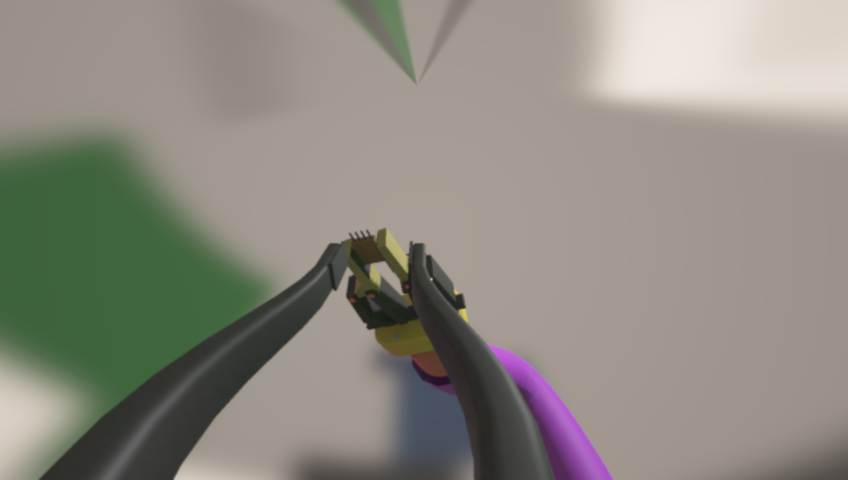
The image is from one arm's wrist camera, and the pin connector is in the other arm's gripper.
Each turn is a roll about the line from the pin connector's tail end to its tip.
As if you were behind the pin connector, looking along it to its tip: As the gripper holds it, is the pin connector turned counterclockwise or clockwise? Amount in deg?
Counterclockwise, 1 deg

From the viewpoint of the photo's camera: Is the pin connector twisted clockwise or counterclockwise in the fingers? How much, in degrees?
Clockwise, 1 deg

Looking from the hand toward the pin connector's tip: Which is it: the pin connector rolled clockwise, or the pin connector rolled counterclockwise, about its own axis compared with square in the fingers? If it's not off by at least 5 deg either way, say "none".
none
